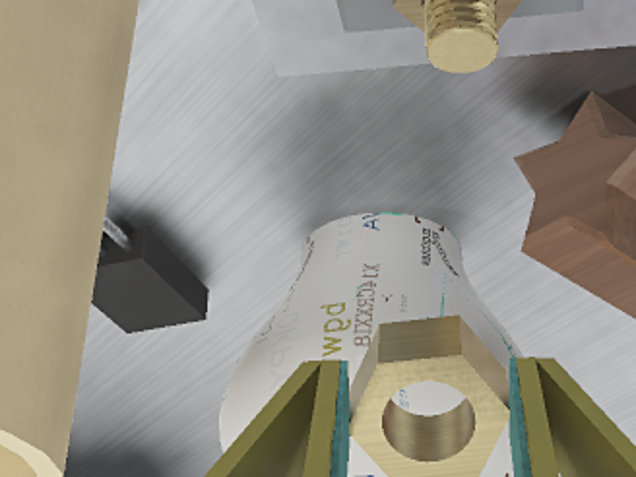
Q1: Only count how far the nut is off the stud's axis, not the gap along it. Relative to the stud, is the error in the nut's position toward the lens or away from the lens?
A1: Away from the lens
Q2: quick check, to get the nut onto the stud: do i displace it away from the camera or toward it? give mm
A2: toward the camera, 7 mm
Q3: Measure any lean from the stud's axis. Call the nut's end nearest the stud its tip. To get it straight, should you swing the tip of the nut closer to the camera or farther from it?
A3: closer
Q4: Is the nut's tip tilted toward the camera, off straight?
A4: No.
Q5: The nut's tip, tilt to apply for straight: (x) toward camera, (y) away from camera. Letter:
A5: x
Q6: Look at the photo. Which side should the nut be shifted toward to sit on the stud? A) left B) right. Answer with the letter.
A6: B
